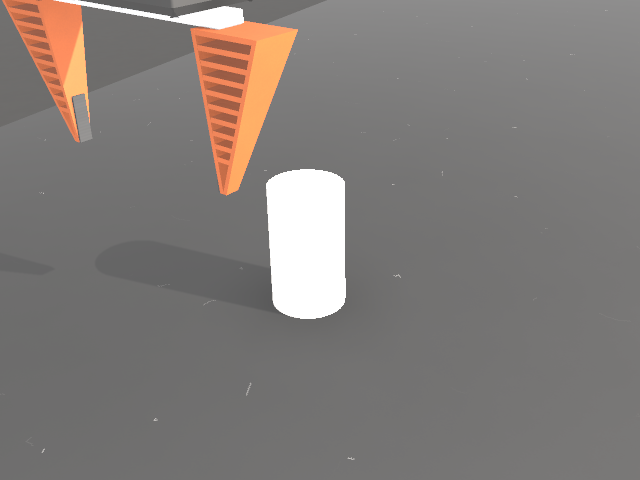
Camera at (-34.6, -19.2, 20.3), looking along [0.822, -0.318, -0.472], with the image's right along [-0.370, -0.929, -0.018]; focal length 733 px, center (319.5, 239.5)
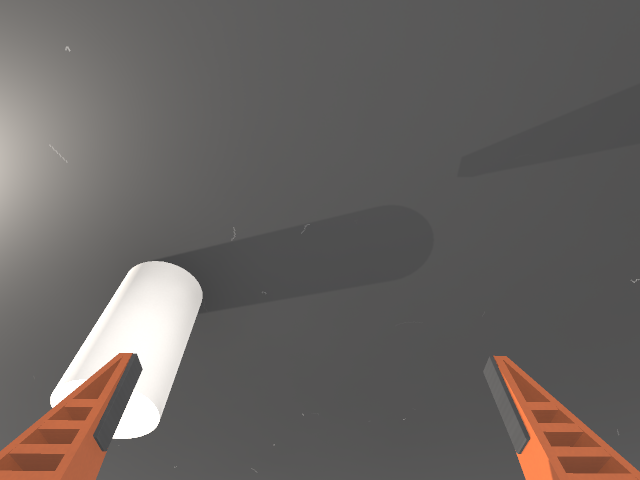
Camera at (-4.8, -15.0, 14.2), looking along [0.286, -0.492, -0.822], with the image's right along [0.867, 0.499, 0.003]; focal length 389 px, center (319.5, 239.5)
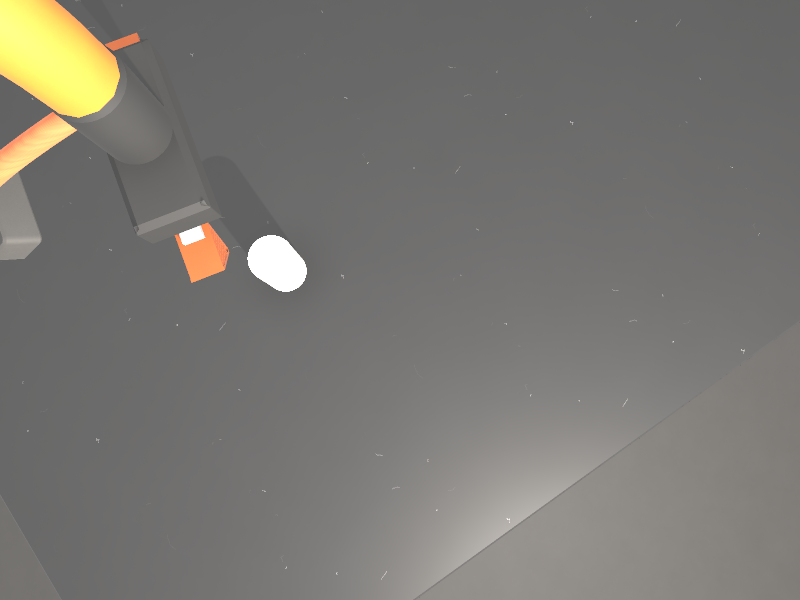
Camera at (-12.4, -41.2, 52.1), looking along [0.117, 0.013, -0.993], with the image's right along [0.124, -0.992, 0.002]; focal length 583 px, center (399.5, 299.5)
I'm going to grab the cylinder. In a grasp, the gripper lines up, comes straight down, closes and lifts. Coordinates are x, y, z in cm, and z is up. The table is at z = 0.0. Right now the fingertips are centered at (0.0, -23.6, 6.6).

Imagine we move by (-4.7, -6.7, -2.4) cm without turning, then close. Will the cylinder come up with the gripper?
Yes.

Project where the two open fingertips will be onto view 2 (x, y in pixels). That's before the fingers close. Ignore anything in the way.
(0, 366) and (261, 368)

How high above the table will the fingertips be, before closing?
4.2 cm

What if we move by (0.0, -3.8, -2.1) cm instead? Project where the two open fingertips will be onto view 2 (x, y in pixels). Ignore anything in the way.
(133, 370) and (398, 372)

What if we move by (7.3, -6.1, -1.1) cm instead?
(272, 468) and (501, 469)
